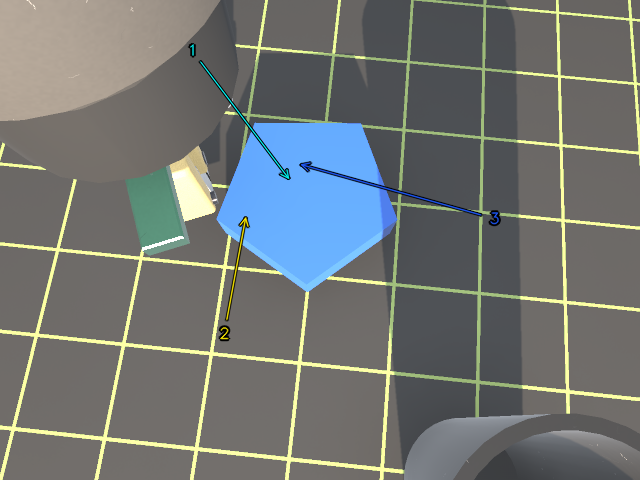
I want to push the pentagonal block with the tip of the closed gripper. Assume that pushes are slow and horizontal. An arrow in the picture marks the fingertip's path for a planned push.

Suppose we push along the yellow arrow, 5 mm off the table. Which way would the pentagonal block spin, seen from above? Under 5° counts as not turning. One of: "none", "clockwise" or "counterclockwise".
clockwise
